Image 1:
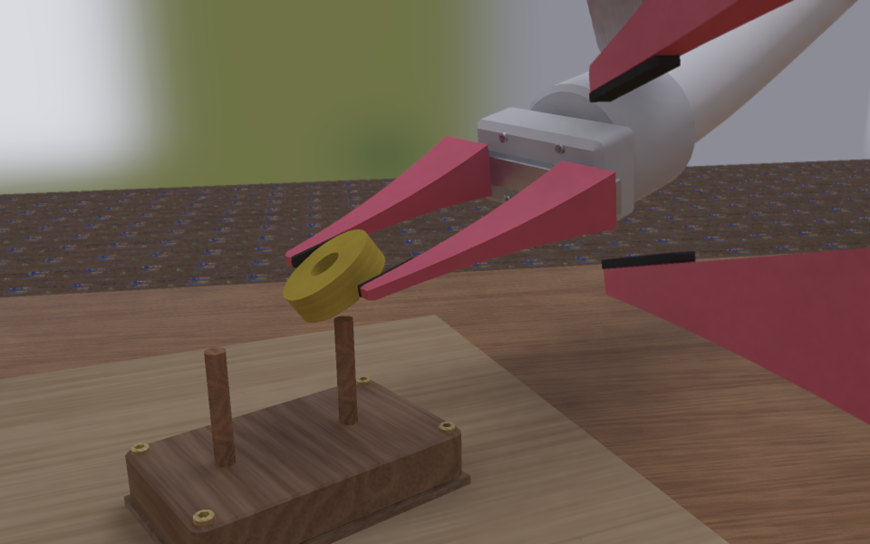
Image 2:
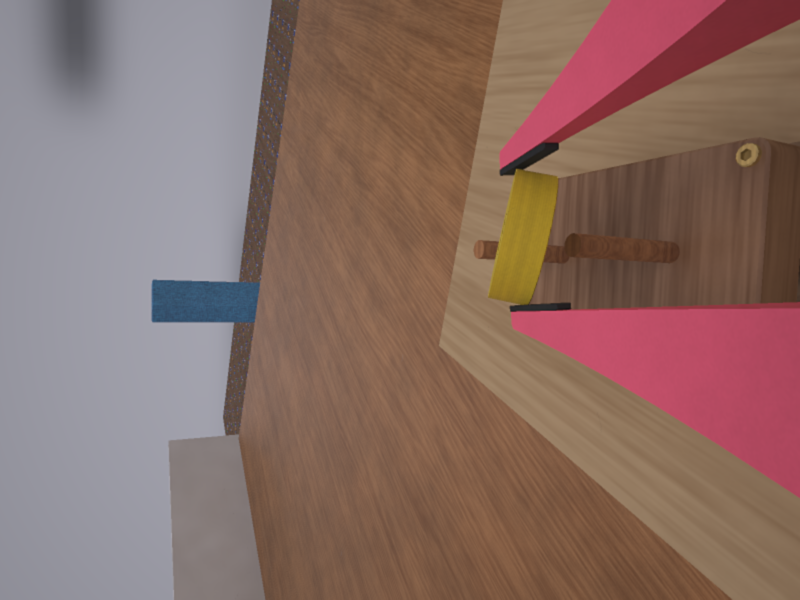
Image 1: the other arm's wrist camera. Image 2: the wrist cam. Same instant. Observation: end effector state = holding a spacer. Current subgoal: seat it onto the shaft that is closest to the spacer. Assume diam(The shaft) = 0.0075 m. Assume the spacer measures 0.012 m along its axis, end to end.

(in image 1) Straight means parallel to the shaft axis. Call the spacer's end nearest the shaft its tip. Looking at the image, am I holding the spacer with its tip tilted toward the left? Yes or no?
No
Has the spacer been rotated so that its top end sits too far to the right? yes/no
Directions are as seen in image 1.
no
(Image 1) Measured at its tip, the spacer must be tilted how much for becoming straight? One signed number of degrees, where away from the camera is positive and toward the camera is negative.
-9°
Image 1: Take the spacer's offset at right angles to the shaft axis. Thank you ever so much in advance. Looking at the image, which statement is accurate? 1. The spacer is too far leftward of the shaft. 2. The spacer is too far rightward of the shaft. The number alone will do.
2
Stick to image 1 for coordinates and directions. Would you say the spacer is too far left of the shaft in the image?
No
